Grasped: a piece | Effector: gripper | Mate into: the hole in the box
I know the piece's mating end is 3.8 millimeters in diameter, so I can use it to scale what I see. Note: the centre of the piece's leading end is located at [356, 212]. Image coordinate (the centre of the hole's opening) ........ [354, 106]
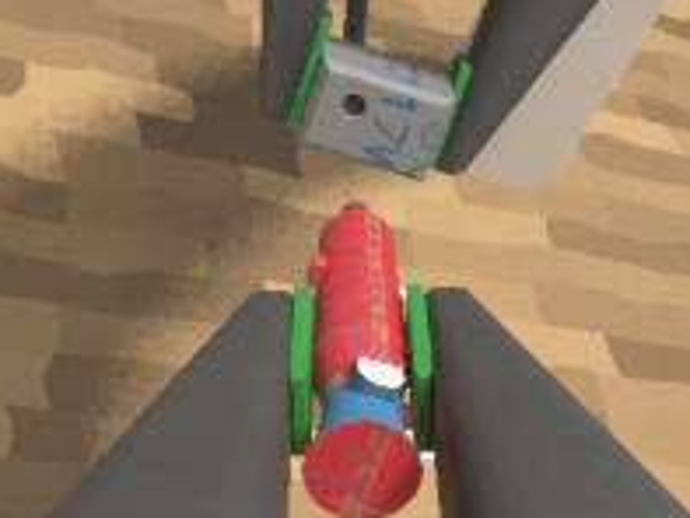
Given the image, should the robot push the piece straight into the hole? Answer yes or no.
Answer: Yes. It's lined up and straight, so slide it straight in.

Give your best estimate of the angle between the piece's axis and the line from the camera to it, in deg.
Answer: 24°

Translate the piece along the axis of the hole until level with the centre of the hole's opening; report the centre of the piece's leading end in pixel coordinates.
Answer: [353, 106]
